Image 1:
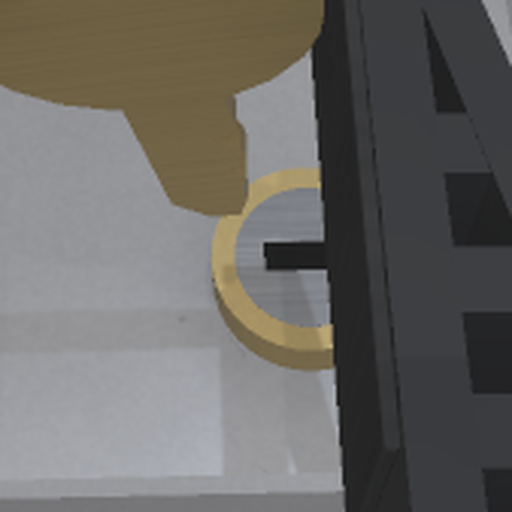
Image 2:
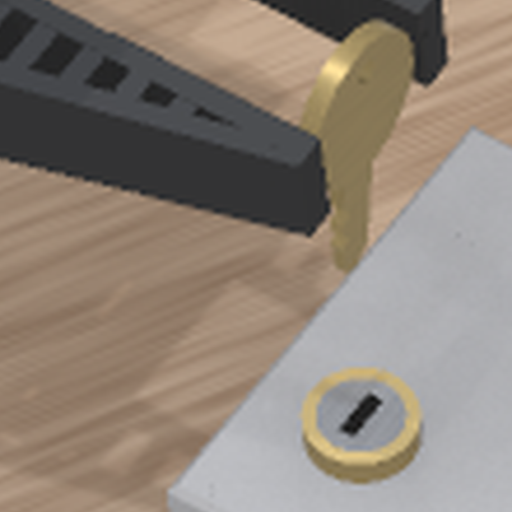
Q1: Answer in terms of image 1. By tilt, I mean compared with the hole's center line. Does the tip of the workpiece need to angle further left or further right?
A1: Further left

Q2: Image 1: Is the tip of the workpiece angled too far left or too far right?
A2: Too far right

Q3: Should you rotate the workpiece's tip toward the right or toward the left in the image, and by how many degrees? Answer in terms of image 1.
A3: Toward the left, 10°

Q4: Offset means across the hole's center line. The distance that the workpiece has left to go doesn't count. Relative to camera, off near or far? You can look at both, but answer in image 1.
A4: Near

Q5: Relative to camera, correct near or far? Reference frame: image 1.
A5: Far

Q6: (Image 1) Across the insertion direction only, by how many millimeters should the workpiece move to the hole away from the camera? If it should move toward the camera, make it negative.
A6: +6 mm

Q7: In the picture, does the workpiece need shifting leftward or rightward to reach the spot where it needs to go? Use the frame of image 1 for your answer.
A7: It needs shifting rightward.

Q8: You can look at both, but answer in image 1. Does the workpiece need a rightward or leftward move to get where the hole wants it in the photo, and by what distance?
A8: Rightward, 7 mm
